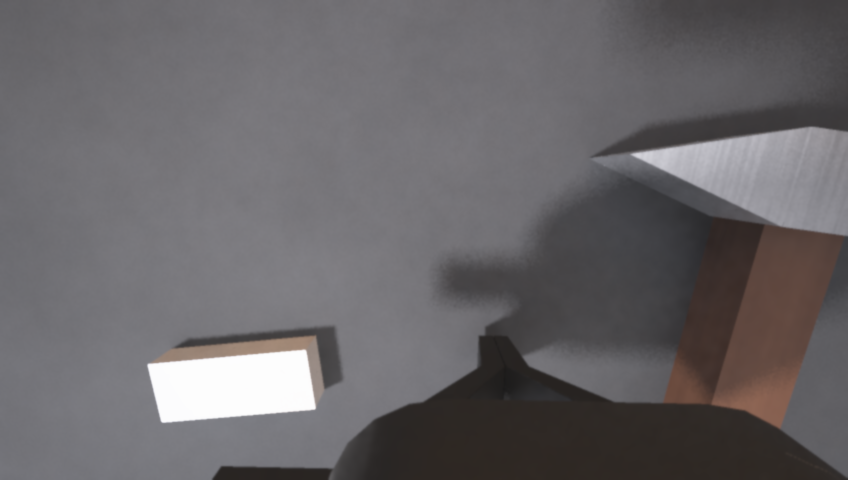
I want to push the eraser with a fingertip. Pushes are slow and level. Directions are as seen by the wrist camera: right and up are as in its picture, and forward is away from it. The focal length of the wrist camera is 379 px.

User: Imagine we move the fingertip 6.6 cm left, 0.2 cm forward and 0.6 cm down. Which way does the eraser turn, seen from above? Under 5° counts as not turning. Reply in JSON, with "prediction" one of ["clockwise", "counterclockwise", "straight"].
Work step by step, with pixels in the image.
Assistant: The push goes from (492, 353) to (302, 369).
In the image, it goes mostly left.
The center of mass is at (240, 377).
The push's line passes through the center of mass.
Pushing left, through the center of mass, slides it with almost no turn.
Answer: {"prediction": "straight"}

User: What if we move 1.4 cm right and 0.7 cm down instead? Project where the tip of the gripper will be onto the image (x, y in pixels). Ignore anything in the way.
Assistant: (532, 372)

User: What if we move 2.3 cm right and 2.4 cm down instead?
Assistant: (560, 422)

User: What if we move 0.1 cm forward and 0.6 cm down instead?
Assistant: (491, 368)
